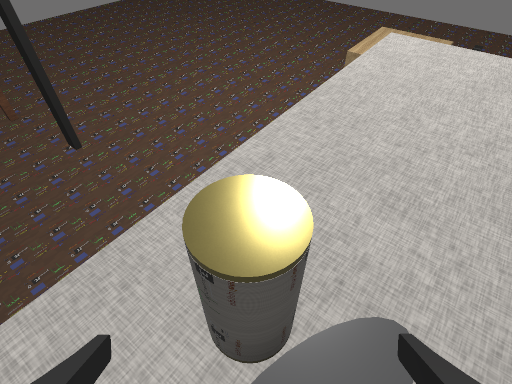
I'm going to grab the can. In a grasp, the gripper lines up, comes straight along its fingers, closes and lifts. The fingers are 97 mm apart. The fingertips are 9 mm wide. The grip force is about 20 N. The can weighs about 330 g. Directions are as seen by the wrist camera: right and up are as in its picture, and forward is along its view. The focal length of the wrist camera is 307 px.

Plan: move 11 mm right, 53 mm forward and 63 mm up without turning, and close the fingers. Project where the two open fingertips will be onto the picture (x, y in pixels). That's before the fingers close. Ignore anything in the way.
(181, 171) and (371, 171)

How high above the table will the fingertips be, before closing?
138 mm

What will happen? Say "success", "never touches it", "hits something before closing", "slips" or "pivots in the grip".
never touches it

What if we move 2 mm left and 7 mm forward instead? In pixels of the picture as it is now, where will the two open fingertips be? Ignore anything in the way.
(114, 335) and (382, 334)

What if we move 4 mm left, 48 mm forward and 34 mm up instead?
(149, 228) and (345, 228)

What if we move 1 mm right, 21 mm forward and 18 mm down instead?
(137, 365) and (376, 364)

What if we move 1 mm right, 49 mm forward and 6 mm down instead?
(159, 308) and (354, 308)

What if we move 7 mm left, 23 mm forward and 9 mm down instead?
(120, 340) and (355, 339)

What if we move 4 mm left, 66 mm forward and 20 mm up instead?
(160, 250) and (335, 249)
